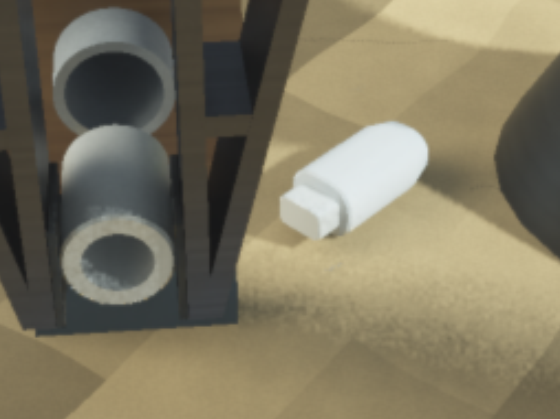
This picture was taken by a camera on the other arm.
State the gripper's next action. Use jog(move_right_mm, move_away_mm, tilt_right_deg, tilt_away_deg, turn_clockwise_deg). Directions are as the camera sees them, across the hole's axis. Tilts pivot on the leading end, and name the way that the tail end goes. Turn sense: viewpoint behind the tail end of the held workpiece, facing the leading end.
jog(0.0, 0.0, 0, 0, 0)
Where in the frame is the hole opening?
(114, 94)
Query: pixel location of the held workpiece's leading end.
(115, 168)
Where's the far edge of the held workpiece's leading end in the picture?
(117, 211)
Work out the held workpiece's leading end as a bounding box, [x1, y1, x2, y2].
[62, 125, 169, 210]
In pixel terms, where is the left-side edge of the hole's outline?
(64, 95)
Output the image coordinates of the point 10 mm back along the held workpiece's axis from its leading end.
(117, 219)
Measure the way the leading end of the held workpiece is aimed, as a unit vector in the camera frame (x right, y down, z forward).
[-0.04, -0.54, 0.84]
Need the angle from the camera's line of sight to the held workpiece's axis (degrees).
37
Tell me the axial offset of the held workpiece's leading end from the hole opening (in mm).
17
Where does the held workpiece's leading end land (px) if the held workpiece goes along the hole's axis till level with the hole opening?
(114, 93)
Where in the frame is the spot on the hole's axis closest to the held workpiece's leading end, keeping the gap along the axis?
(115, 169)
